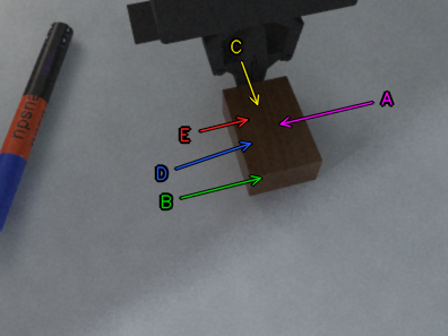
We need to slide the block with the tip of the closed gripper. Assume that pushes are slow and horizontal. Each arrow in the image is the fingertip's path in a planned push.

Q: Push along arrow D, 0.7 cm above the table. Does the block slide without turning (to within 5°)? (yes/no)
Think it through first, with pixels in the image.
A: The push goes from (176, 168) to (250, 143).
In the image, it goes mostly right.
The center of mass is at (268, 134). Projected to the push's height, it's at (267, 138).
The push's line passes through the center of mass.
Pushing right, through the center of mass, slides it with almost no turn.
Answer: yes
